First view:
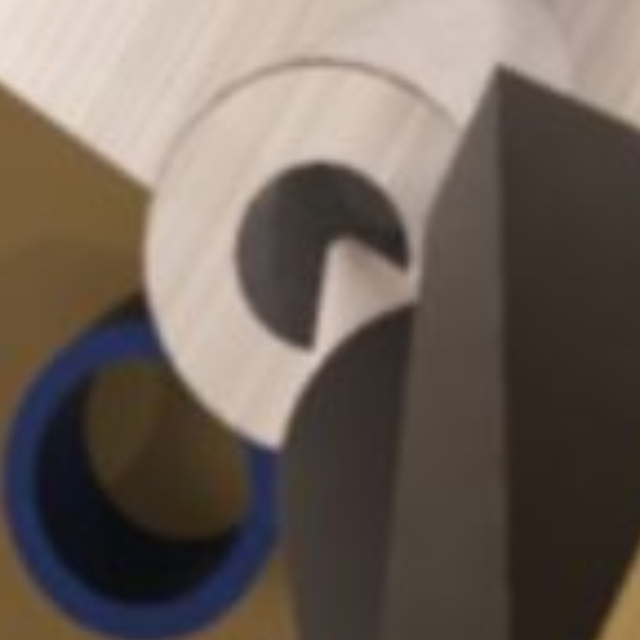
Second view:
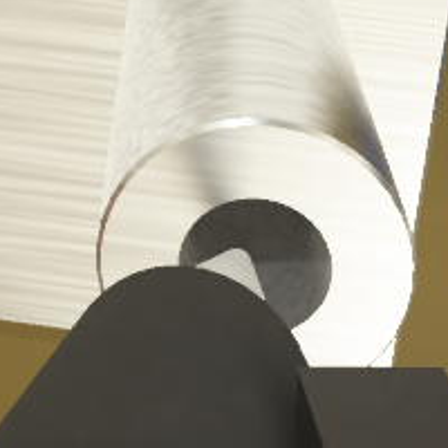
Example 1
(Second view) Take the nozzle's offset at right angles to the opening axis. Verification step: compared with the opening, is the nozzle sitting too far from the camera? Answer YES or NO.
NO

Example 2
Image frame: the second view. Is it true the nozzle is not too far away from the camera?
Yes

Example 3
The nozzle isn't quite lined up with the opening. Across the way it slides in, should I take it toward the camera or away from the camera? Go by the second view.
away

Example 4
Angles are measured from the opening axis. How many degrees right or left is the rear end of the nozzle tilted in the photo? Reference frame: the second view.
7° left.

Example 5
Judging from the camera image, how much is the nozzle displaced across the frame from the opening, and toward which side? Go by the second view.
1.3 mm toward the left

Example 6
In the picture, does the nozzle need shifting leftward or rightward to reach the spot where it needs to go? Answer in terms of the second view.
It needs shifting rightward.

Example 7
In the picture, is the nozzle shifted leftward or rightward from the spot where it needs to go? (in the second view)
It's shifted leftward.

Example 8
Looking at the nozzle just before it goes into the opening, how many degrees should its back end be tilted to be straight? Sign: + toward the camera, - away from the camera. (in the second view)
-21°

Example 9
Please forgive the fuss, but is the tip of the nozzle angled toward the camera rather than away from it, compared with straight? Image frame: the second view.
No

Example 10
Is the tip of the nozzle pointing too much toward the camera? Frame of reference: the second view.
No
